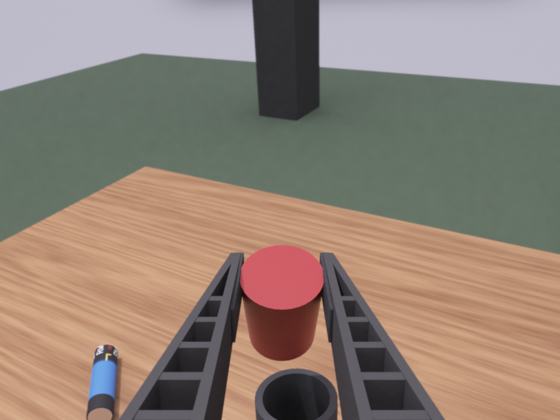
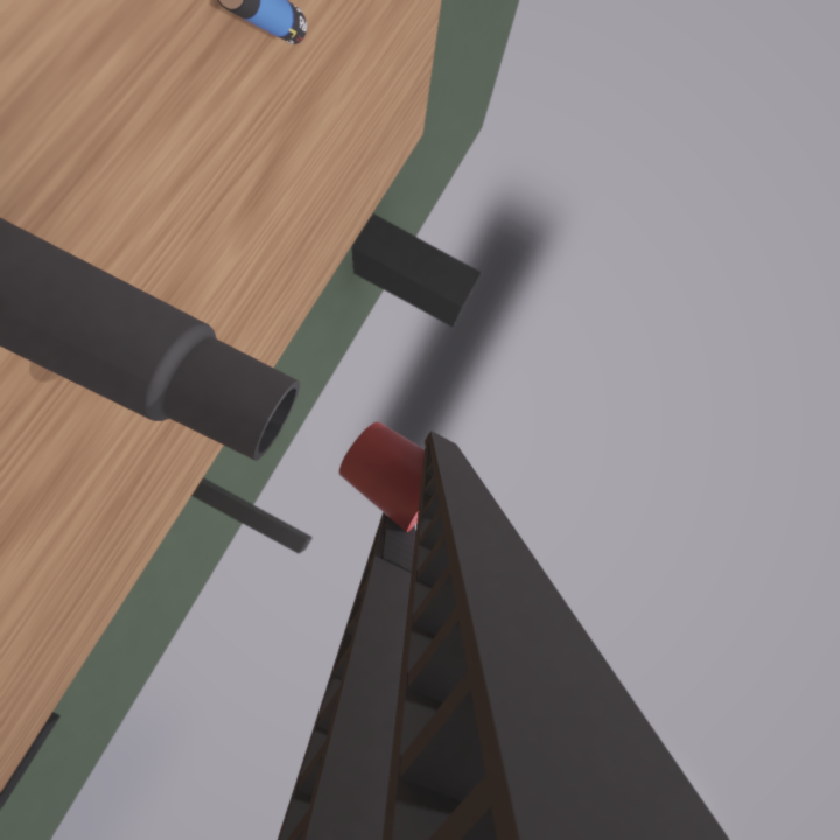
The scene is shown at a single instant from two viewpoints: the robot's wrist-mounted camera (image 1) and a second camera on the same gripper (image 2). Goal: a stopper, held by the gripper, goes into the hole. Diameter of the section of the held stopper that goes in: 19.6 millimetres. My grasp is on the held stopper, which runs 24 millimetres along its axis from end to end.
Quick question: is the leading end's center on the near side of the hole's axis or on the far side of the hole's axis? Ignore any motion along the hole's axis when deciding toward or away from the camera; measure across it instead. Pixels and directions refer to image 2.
near side
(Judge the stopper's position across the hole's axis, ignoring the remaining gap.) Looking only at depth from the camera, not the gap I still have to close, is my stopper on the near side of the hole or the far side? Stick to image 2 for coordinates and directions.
It's on the near side.
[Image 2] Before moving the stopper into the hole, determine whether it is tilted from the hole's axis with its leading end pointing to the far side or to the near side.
far side
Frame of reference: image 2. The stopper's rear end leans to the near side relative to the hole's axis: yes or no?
yes
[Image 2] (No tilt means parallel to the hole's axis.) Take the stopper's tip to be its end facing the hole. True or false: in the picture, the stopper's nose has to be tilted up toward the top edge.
False
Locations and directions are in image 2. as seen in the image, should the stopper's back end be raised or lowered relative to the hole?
it should be raised.
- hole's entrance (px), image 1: (296, 397)
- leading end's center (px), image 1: (281, 331)
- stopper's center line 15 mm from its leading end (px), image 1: (281, 297)
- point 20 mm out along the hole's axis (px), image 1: (294, 342)
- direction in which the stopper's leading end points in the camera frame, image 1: [0.00, 0.76, 0.65]
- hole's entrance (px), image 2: (277, 420)
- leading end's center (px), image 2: (360, 448)
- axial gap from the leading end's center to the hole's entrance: 23.5 mm
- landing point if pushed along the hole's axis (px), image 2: (282, 409)
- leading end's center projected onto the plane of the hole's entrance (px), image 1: (284, 397)
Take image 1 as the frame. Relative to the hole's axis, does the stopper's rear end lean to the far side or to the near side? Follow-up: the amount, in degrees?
near side, 18 degrees
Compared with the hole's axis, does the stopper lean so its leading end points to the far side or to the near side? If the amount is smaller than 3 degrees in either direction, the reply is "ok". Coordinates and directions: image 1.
far side
